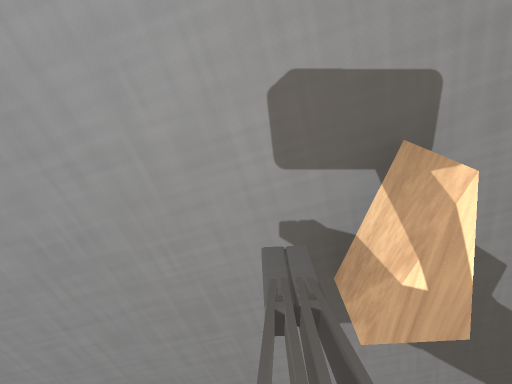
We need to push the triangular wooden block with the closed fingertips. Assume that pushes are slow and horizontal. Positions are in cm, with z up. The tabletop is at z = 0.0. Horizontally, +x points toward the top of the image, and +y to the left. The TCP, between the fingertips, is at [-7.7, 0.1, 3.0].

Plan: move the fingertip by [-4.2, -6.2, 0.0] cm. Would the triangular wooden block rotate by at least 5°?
Yes

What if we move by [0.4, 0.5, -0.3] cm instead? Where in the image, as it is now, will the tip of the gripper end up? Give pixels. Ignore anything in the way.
[272, 243]

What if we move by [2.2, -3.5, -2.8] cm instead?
[353, 177]
